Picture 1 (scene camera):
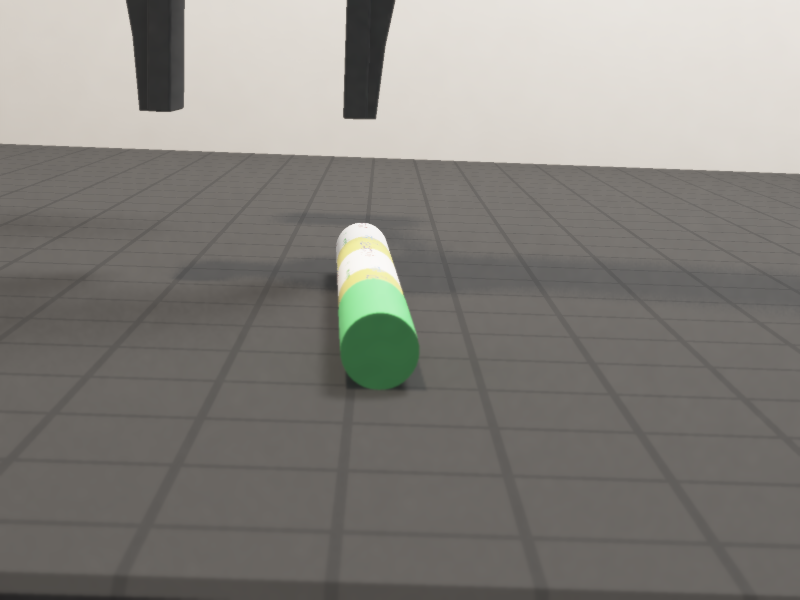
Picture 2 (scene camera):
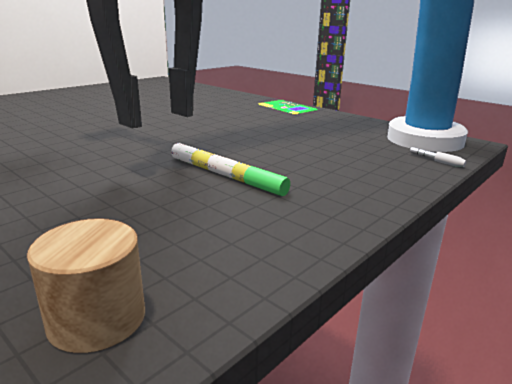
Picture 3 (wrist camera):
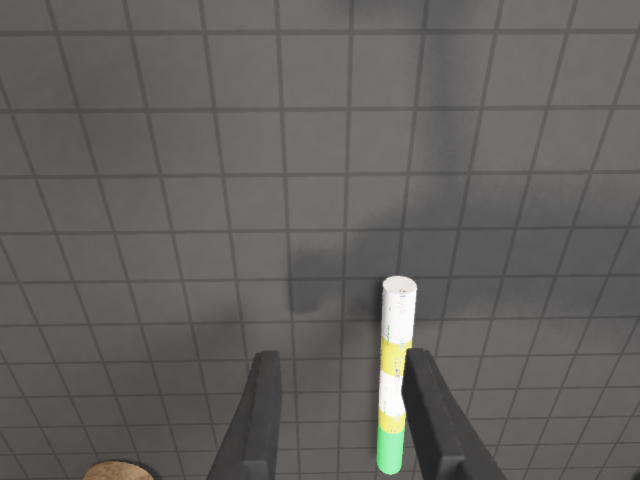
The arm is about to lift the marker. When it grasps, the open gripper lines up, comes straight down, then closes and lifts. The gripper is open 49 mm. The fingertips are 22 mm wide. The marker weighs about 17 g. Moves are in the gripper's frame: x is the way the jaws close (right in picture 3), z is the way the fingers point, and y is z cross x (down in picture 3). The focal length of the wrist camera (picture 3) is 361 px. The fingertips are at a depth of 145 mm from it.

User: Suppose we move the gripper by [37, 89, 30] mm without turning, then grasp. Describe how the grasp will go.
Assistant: The fingers miss it, and close on air.
